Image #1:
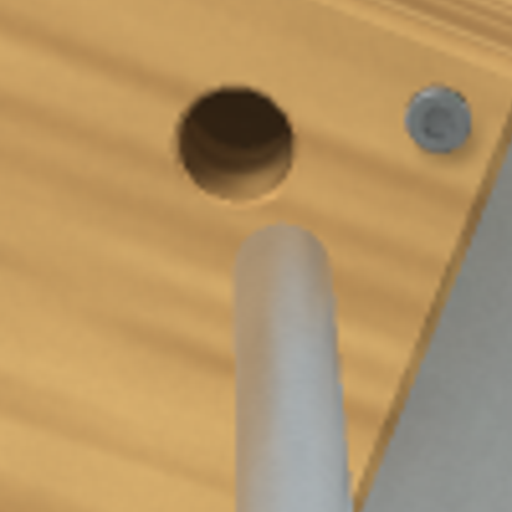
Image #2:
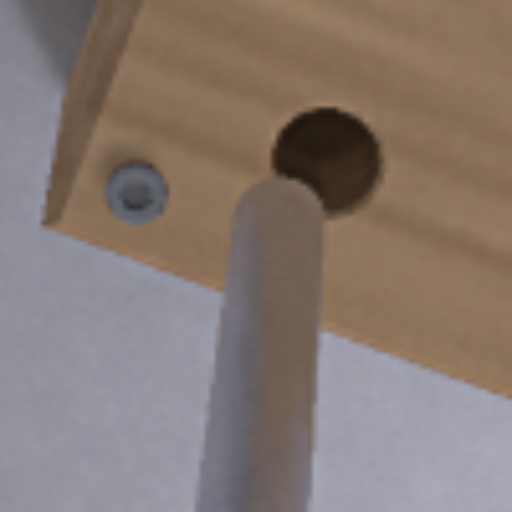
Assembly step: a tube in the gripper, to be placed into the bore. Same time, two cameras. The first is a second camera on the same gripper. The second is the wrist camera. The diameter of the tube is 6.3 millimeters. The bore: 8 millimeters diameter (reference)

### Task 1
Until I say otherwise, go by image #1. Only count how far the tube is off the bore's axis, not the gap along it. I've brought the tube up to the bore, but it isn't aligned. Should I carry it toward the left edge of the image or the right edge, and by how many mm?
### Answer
The left edge, 3.8 mm
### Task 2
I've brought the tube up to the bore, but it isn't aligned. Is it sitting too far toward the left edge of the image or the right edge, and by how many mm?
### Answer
The right edge, 3.8 mm
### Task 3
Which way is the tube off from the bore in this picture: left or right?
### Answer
right
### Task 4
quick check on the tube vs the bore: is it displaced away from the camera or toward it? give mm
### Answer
away from the camera, 1.8 mm
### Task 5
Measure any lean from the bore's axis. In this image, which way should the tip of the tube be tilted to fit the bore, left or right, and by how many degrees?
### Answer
Right, 2.1 degrees
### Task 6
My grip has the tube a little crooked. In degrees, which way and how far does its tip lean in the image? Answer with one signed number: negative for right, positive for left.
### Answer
2.1°
